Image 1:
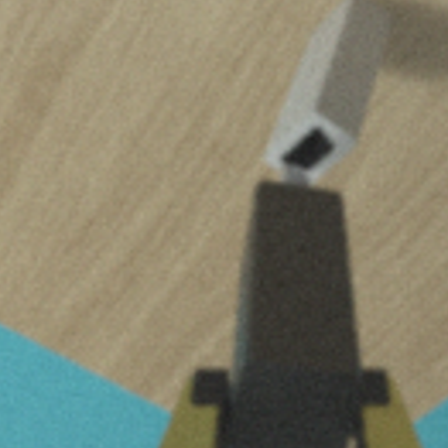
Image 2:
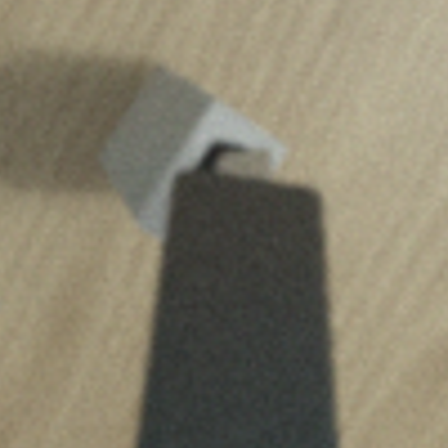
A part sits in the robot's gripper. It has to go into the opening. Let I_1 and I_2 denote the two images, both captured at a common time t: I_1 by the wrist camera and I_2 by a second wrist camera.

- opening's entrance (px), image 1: [309, 151]
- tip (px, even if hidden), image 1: [291, 194]
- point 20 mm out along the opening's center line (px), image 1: [290, 209]
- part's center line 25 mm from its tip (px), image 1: [291, 251]
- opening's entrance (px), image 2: [212, 186]
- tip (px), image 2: [238, 192]
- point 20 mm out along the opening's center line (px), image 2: [240, 215]
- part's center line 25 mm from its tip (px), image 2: [234, 290]
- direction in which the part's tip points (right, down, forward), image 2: [0.00, -0.58, 0.82]
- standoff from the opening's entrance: 13.6 mm
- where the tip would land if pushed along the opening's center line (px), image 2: [219, 174]
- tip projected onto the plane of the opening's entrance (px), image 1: [304, 155]
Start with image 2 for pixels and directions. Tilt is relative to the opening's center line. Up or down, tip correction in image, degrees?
Down 17°
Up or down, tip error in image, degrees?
Up 17°
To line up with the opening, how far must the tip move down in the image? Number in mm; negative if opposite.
1.7
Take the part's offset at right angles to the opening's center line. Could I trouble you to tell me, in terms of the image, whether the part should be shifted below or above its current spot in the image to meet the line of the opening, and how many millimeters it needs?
Below, 1.7 mm
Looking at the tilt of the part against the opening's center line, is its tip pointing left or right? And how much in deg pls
13° right
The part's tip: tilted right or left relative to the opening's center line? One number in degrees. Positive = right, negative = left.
13
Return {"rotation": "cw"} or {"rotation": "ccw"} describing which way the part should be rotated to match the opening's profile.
{"rotation": "cw"}
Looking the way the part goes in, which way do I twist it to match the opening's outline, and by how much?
Clockwise, 27°
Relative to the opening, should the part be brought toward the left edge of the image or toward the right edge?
It should be brought toward the left edge.
